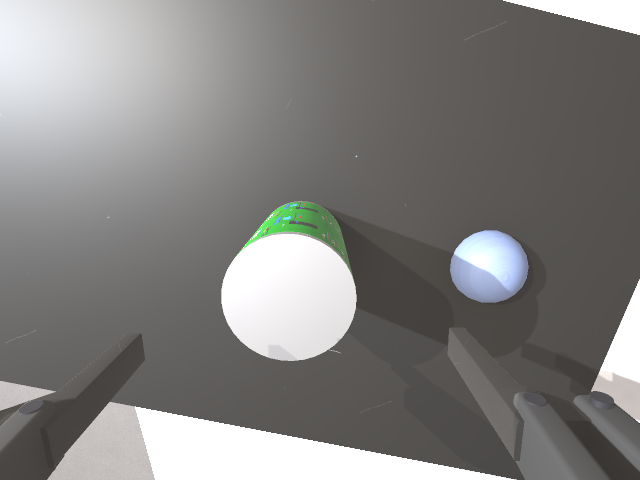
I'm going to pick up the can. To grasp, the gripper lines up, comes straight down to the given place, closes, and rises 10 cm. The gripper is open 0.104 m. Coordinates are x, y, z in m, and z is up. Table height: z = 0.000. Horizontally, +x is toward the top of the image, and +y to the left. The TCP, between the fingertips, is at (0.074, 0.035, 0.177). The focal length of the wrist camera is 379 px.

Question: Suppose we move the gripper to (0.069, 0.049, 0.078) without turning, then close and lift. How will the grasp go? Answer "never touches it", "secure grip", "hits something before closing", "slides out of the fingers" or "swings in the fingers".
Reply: secure grip
